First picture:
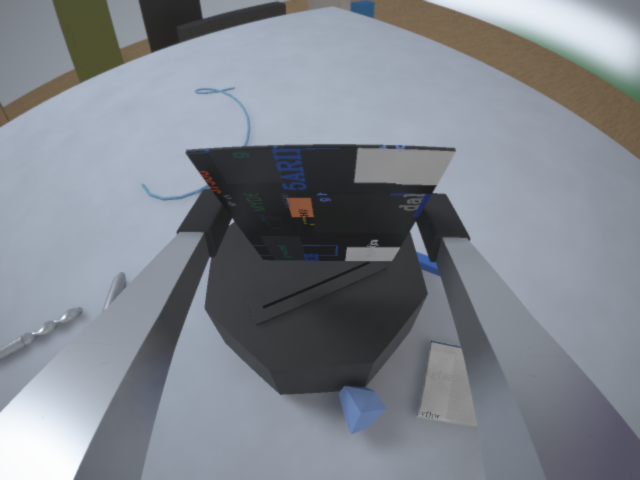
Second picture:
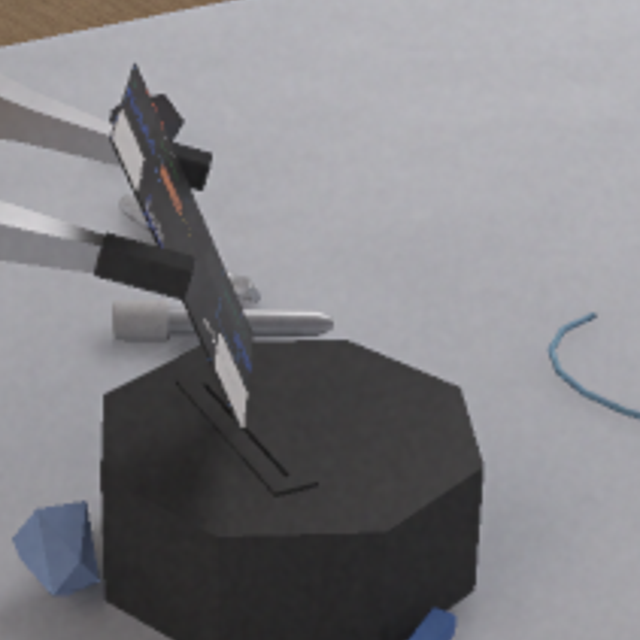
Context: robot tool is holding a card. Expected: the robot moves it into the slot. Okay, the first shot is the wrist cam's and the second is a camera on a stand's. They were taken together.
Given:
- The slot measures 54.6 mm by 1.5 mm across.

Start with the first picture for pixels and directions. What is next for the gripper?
Swing the card's top 22 deg away from the viewer, pivoting on its tip. Twist it 28 deg anticlockwise, as seen from its top. Move the card 4.0 mm to the left and 0.9 mm toward the viewer. Then push it straight in.
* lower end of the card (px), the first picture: (327, 260)
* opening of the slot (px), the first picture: (318, 284)
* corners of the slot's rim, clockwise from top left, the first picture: (264, 305), (367, 261), (369, 263), (265, 308)
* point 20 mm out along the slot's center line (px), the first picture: (317, 258)
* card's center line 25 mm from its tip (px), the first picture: (326, 242)
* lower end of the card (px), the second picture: (247, 380)
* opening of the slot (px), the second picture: (244, 428)
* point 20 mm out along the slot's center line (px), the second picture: (244, 364)
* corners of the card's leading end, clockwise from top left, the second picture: (250, 337), (253, 336), (243, 427), (240, 428)
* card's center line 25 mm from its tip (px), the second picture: (212, 302)
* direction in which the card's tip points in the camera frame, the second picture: [0.35, 0.84, 0.41]
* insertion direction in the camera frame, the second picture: [-0.02, 0.89, 0.46]
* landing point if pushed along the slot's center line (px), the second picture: (246, 435)
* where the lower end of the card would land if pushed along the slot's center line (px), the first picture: (327, 282)
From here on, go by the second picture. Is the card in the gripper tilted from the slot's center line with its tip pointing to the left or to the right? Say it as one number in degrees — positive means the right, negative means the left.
22
